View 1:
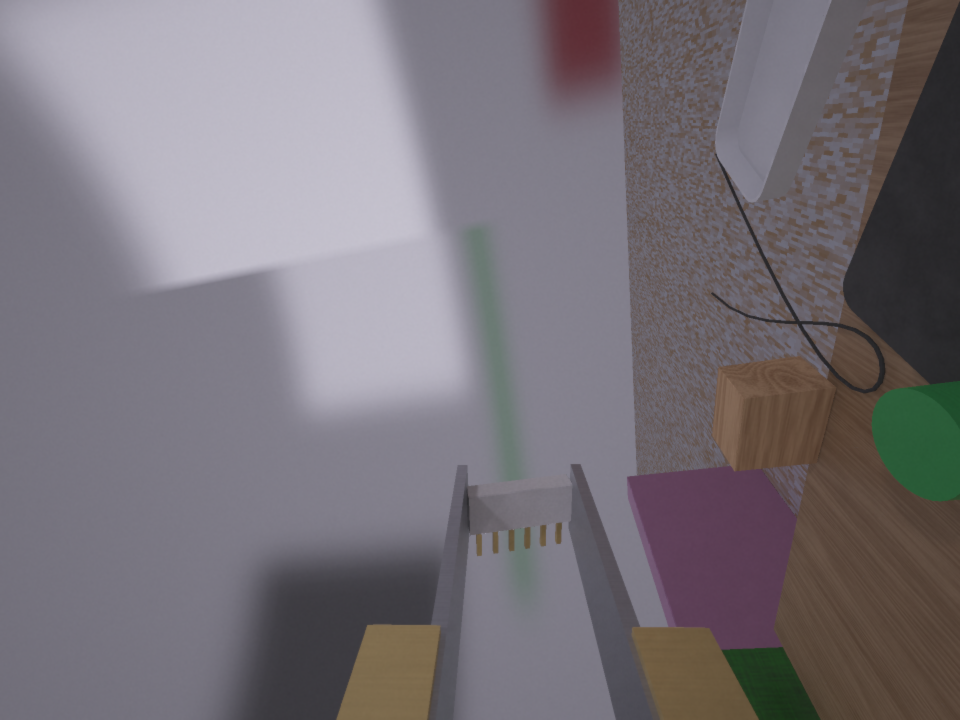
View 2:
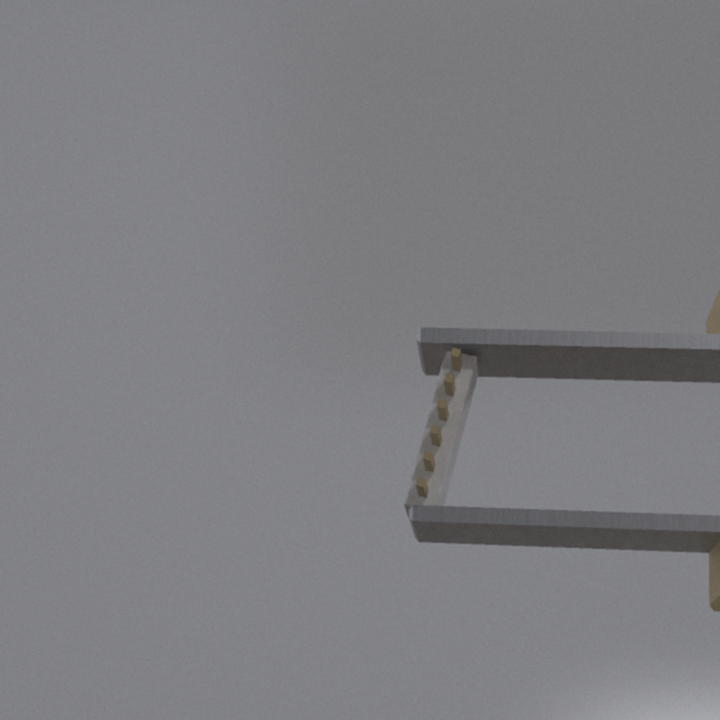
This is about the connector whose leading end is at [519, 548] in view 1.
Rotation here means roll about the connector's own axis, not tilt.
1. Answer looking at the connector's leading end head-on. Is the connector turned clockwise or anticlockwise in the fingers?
clockwise
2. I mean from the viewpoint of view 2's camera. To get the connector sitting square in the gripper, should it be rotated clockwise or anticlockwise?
anticlockwise
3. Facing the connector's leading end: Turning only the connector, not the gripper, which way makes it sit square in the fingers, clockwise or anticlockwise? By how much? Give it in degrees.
anticlockwise, 12 deg
